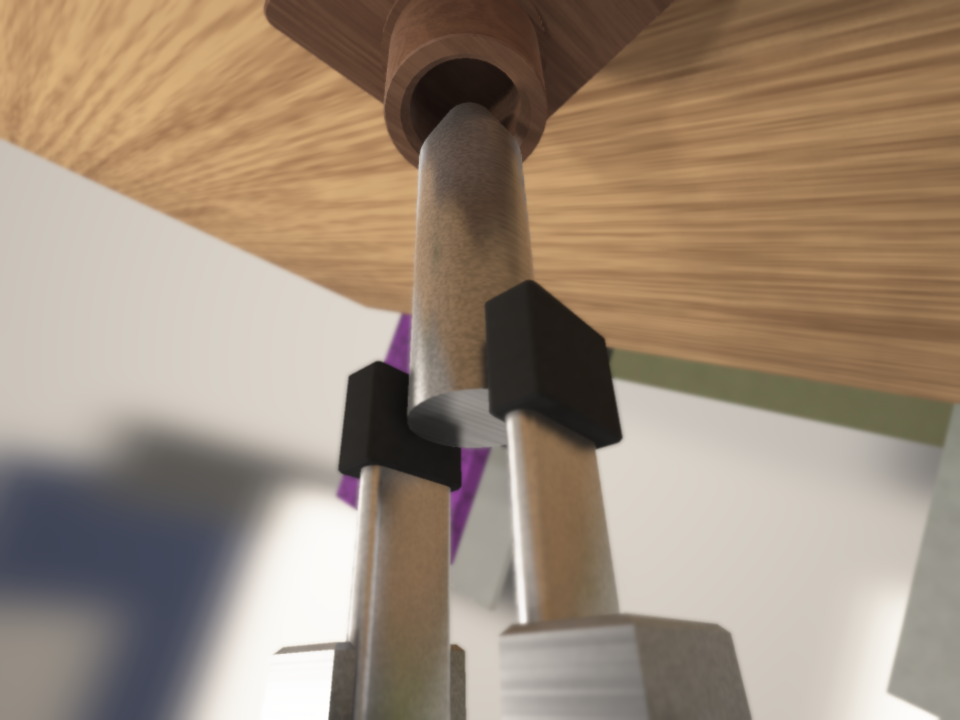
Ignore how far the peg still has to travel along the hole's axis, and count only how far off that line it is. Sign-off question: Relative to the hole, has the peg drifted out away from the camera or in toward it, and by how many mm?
Out away from the camera, 1.5 mm

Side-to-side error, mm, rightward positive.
0.7 mm
